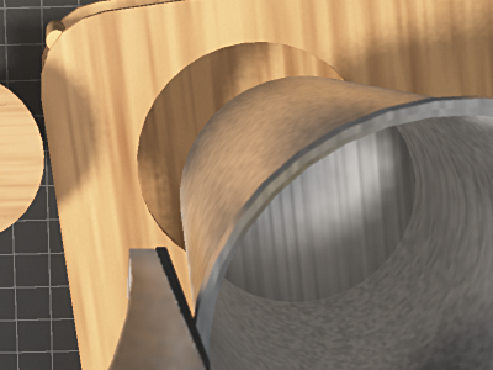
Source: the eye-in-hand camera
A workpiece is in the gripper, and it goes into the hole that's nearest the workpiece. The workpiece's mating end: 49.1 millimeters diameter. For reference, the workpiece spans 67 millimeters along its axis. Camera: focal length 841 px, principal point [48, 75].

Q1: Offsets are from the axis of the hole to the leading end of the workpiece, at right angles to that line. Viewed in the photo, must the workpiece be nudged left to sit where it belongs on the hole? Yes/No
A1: Yes
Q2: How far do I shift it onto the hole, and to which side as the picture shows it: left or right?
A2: 2 mm to the left
